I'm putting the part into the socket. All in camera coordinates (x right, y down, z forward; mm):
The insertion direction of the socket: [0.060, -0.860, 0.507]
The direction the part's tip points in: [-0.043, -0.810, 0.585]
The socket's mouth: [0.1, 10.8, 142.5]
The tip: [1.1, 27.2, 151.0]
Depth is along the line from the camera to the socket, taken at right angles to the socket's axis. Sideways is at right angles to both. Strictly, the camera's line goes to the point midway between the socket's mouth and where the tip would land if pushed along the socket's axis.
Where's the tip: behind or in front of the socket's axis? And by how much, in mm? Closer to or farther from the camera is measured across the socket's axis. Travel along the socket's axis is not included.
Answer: 15.6 mm behind

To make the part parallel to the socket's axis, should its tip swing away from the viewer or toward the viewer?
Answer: Toward

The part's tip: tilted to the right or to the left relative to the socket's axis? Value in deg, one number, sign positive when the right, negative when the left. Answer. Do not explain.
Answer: -6
